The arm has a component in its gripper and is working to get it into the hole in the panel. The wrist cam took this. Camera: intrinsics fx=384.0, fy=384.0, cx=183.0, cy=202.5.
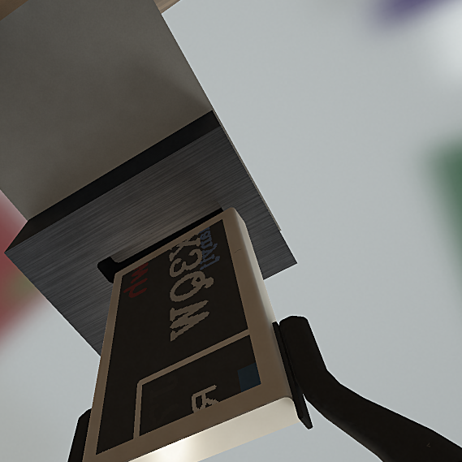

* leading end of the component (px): (177, 250)
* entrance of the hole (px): (161, 243)
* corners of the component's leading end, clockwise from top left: (113, 274), (232, 205), (246, 224), (129, 289)
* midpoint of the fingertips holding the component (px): (183, 370)
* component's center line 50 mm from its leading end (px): (181, 344)
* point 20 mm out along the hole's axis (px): (160, 268)
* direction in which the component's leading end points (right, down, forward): [-0.04, -0.50, 0.86]
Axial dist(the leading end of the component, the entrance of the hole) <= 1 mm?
no
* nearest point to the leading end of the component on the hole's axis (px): (160, 254)
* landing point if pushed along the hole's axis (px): (177, 240)
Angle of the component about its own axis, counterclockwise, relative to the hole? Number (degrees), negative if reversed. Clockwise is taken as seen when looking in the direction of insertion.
3
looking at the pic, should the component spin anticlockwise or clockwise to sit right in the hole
clockwise
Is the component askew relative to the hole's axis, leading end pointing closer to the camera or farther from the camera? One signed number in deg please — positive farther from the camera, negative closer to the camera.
-6
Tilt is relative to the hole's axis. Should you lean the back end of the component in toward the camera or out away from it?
toward
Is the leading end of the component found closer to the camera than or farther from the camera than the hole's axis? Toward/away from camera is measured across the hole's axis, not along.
closer
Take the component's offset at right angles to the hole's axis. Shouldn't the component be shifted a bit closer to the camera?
No
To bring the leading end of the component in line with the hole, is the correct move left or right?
left
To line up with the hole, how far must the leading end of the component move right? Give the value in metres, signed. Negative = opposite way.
-0.0074
